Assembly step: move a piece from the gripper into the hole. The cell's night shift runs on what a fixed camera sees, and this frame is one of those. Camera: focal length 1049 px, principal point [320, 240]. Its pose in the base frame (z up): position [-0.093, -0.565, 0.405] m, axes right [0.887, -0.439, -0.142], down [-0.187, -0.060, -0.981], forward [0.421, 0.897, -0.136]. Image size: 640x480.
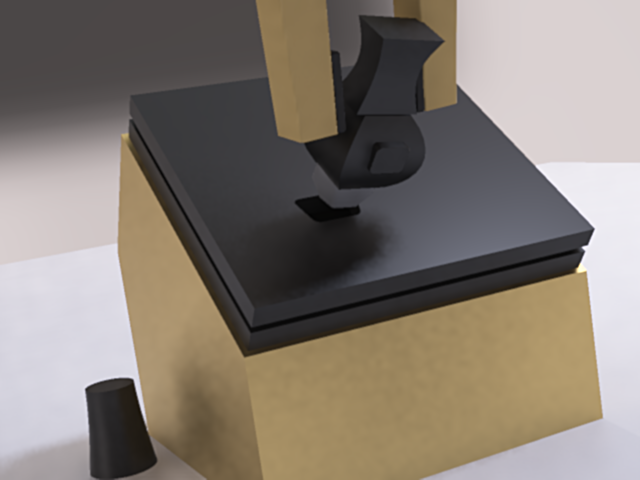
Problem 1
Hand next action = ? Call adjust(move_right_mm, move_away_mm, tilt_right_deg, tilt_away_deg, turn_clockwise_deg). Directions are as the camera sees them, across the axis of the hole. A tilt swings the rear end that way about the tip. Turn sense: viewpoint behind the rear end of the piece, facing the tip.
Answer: adjust(-1.9, 0.9, -7, -8, 2)
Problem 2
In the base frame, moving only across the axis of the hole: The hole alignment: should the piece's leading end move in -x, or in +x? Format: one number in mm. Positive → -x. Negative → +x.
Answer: 1.0
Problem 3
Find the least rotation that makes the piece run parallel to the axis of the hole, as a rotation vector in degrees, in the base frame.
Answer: [3, -8, -6]
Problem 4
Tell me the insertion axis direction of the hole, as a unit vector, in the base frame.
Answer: [0.00, 0.60, -0.80]
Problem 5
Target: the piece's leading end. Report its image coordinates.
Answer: [339, 200]
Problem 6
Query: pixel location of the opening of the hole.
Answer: [330, 206]
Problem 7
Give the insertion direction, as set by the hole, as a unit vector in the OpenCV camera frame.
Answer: [-0.15, 0.75, 0.65]
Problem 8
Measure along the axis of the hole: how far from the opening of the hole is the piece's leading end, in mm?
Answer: 3.0 mm
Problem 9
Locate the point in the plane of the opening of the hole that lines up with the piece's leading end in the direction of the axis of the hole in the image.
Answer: [337, 210]
